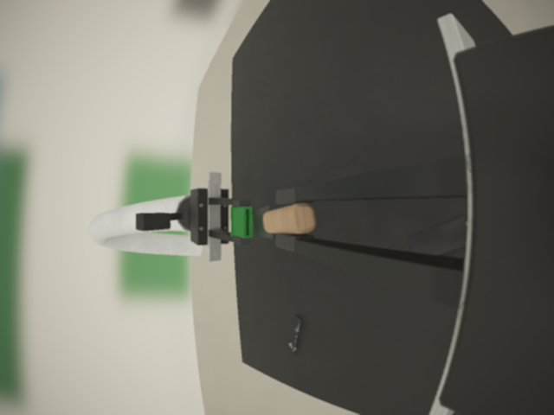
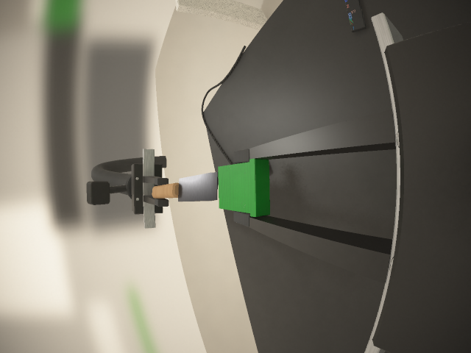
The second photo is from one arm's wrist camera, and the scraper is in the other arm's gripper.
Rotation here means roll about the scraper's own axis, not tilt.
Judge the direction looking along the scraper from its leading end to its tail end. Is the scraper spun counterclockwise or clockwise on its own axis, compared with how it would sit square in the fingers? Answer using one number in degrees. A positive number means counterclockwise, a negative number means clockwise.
-7
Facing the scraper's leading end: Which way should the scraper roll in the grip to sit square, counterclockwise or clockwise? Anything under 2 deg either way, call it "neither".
counterclockwise
